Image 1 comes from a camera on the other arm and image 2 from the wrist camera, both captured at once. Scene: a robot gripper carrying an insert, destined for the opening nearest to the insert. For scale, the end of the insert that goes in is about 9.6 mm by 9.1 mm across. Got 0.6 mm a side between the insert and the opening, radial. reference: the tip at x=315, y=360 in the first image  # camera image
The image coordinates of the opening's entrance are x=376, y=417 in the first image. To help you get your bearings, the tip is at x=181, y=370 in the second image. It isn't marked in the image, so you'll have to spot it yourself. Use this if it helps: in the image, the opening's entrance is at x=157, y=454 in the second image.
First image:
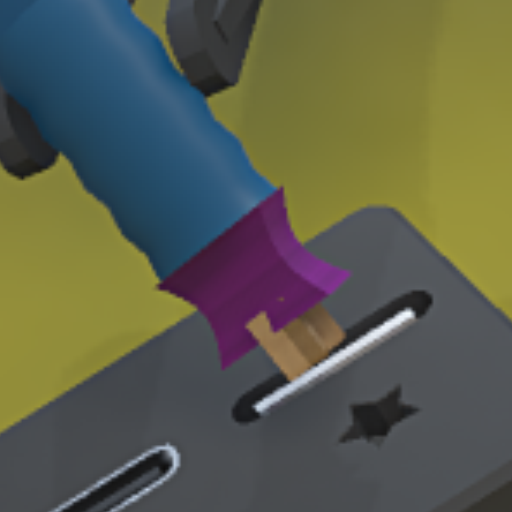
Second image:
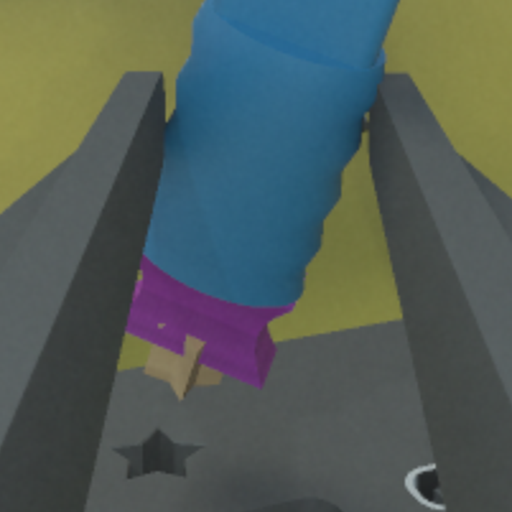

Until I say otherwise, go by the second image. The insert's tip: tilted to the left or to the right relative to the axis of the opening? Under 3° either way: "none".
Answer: left
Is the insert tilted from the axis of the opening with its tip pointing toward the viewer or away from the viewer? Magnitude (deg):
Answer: 22° away
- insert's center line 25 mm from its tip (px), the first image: x=190, y=202
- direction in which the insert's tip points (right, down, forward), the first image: [0.61, 0.77, 0.19]
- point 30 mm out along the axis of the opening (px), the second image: x=154, y=231
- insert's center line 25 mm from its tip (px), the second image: x=230, y=225
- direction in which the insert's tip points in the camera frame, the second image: [-0.26, 0.82, 0.51]
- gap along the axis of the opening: 11.6 mm
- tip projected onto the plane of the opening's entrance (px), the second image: x=182, y=454
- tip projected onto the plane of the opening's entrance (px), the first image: x=354, y=425
